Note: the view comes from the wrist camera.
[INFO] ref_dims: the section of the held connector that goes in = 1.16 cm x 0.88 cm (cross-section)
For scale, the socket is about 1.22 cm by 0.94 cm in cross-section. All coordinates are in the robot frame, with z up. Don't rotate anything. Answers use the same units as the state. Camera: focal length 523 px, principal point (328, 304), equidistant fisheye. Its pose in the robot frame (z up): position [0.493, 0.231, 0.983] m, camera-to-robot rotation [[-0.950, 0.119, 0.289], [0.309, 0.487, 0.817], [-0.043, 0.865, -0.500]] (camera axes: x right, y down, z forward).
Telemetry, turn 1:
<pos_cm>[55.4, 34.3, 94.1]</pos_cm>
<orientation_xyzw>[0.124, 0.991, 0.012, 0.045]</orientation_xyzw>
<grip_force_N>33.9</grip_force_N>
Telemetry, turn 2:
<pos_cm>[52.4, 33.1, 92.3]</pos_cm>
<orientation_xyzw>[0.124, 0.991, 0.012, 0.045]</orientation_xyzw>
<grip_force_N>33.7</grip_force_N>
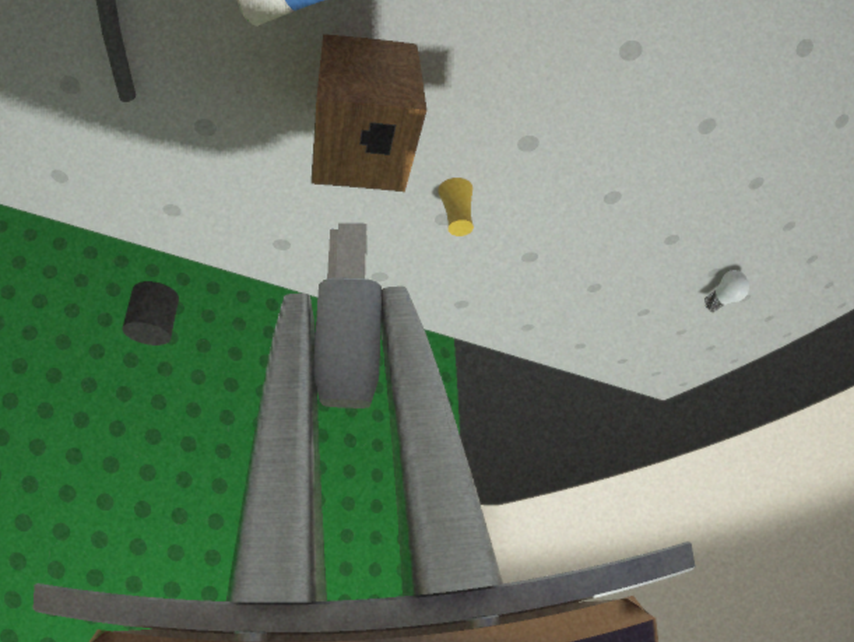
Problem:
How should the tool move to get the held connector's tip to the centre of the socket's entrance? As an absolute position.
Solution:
[51.9, 34.1, 87.9]
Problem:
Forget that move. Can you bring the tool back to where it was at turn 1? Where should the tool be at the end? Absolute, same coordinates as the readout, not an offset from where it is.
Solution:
[55.4, 34.3, 94.1]
